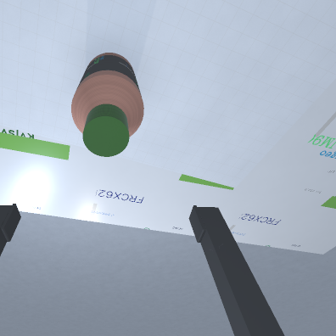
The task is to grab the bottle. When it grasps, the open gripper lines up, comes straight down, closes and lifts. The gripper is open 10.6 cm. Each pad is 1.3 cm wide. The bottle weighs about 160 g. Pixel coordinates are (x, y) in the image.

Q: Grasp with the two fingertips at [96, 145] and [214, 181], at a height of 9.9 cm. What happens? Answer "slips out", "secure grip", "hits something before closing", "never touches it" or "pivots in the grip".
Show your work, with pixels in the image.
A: Way in: a finger hits the bottle at [97, 139].
Answer: hits something before closing
